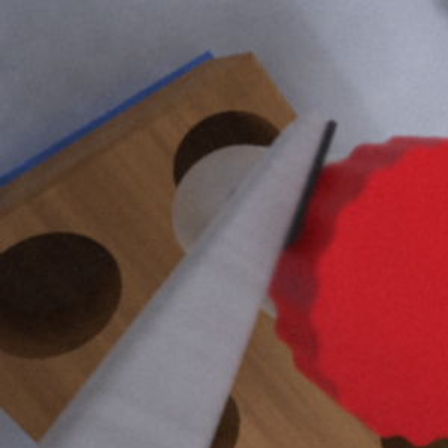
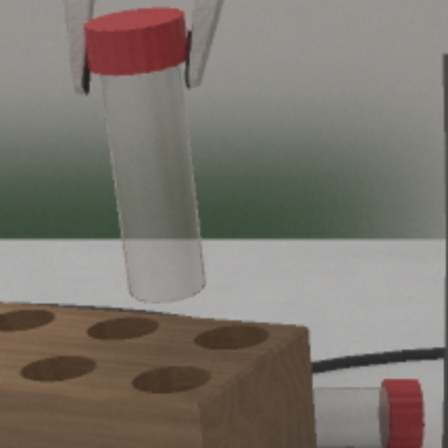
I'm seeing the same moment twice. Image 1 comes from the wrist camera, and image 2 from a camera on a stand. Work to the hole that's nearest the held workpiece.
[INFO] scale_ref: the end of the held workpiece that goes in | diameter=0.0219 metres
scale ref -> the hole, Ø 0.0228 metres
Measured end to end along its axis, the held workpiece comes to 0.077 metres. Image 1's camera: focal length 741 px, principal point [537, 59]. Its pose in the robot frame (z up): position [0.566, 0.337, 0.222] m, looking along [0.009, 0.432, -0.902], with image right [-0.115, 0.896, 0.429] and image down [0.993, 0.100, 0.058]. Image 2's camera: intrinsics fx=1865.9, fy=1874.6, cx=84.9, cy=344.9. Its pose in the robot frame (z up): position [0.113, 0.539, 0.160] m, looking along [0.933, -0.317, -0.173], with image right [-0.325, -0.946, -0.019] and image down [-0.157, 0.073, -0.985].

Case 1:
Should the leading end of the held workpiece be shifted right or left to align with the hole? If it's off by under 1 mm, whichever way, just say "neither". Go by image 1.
Right
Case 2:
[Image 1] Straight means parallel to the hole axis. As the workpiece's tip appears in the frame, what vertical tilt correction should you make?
Tip tilted up
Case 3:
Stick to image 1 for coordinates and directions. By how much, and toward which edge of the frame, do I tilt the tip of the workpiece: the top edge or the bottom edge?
2° toward the top edge
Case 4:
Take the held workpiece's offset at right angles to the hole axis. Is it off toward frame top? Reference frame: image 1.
No
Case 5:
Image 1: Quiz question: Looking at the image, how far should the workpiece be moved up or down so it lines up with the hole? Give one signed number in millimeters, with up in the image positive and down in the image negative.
+5.1 mm
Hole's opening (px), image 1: [233, 165]
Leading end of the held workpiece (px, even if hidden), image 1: [238, 207]
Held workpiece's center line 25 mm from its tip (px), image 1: [282, 223]
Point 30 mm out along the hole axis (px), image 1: [268, 180]
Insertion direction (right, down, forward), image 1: [-0.55, 0.03, 0.84]
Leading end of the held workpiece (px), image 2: [167, 290]
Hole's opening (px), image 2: [171, 379]
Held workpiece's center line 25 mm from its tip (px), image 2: [157, 205]
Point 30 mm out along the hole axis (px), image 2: [161, 277]
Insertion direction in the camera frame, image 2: [0.10, 0.95, 0.31]
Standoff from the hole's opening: 24.3 mm
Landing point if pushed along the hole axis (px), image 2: [175, 372]
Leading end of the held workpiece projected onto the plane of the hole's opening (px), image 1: [213, 191]
